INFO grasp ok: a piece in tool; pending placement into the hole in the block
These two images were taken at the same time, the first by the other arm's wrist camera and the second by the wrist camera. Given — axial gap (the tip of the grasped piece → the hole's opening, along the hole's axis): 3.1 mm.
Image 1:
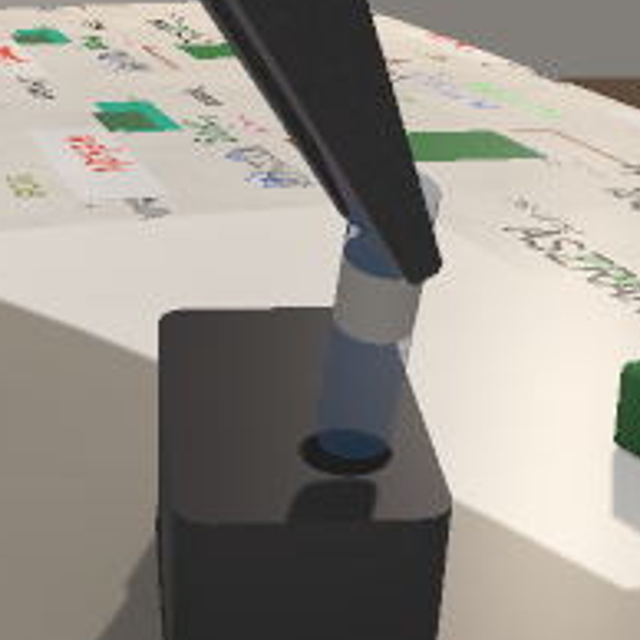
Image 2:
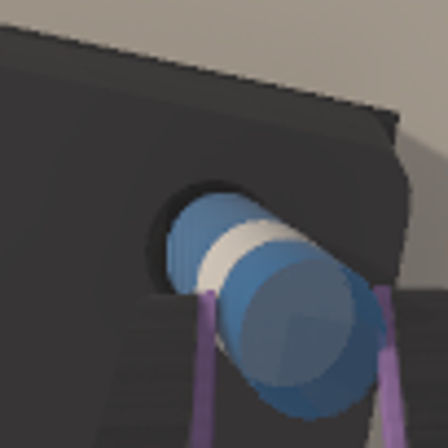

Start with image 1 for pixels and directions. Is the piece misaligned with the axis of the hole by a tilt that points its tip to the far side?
Yes

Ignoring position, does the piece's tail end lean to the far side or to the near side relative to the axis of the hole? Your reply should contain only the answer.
Near side

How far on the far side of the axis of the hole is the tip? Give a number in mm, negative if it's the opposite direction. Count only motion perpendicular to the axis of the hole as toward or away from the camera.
-1

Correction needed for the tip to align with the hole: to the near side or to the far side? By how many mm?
Far side, 1 mm

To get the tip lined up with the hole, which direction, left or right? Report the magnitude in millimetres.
Left, 1 mm

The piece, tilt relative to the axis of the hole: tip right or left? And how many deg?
Left, 5 degrees
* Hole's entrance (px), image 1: [345, 451]
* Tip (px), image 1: [352, 436]
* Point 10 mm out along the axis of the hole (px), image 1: [349, 391]
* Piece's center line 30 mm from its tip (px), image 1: [383, 266]
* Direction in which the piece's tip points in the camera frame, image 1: [-0.10, 0.76, 0.65]
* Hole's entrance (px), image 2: [214, 251]
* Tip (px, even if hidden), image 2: [221, 251]
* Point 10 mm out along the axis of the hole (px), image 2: [209, 270]
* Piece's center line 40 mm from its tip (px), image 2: [306, 331]
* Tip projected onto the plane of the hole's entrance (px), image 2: [222, 245]
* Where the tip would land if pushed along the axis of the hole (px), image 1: [350, 454]

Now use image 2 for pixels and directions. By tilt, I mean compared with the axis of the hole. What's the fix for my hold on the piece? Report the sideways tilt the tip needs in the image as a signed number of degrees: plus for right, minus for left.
12°
